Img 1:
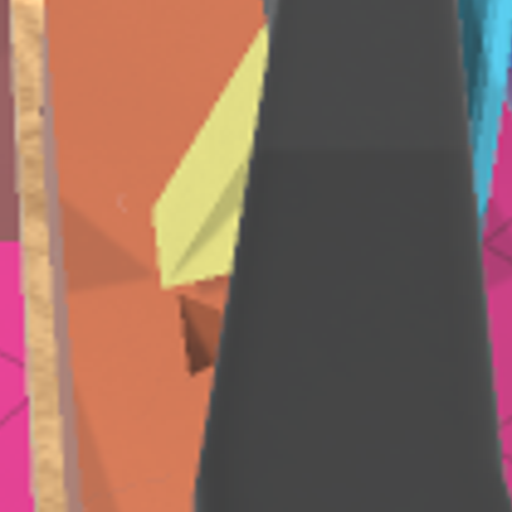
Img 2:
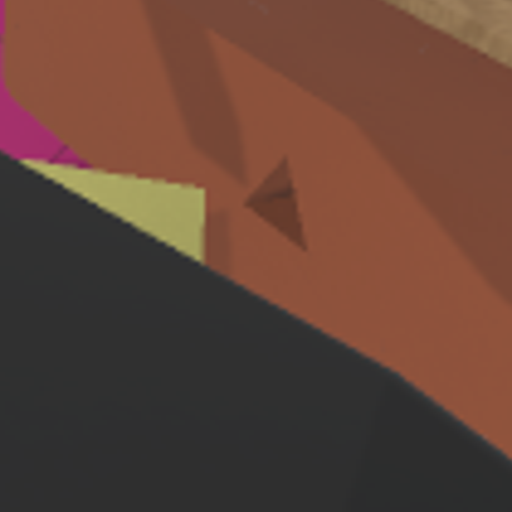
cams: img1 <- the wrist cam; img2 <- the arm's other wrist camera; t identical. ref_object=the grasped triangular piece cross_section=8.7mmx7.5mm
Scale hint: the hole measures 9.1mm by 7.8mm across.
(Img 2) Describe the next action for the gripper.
Tilt the grasped triangular piece's rear end 15° toward the bottom of the picture and 14° away from the viewer, pivoting on its leading end. Shift the grasped triangular piece 1 mm toward the top of the picture and 3 mm toward the viewer. Then guide it straight in.

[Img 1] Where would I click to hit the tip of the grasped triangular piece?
(184, 255)

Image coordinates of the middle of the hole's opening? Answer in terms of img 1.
(214, 333)

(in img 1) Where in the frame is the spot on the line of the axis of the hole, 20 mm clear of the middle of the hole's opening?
(231, 160)

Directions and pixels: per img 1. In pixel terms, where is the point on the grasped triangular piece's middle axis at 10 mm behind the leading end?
(235, 175)

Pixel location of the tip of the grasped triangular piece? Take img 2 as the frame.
(182, 234)

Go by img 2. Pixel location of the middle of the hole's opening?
(278, 204)

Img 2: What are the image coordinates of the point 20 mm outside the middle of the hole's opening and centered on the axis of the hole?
(63, 237)

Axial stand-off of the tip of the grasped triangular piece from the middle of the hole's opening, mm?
8 mm

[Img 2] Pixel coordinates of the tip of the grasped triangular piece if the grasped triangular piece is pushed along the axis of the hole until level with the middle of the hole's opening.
(264, 221)

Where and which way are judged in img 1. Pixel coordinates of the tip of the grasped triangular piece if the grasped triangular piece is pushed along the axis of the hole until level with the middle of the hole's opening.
(179, 320)
